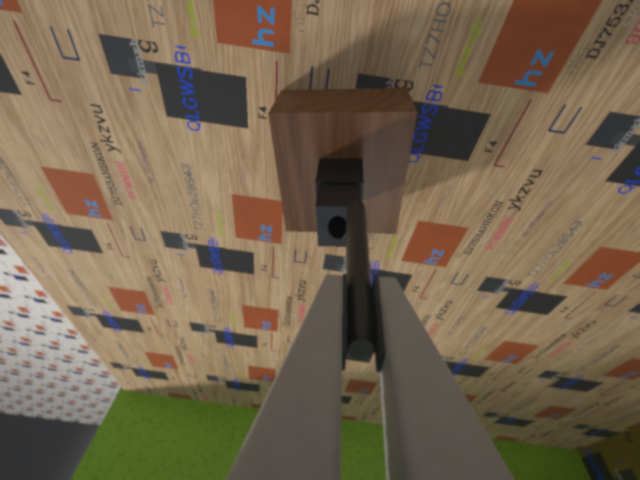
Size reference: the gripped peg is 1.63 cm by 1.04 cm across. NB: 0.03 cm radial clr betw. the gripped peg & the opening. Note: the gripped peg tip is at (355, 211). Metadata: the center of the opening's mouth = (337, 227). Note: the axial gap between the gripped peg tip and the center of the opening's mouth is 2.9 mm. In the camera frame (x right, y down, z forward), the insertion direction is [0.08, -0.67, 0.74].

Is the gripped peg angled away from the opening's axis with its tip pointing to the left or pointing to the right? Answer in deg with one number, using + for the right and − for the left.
-0.9

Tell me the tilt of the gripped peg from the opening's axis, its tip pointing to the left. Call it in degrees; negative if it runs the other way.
0.9

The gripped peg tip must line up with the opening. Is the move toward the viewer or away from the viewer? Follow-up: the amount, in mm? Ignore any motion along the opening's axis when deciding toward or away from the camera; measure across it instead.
14.1 mm away

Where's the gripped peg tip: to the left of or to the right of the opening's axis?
Right

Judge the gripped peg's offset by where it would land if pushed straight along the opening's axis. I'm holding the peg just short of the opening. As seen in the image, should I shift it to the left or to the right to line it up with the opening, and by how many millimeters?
To the left, 9.6 mm
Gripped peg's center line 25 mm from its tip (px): (357, 243)
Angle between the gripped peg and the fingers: 0.0°
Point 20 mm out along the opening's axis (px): (336, 252)
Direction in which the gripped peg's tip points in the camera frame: [0.06, -0.67, 0.74]
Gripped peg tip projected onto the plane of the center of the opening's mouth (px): (355, 208)
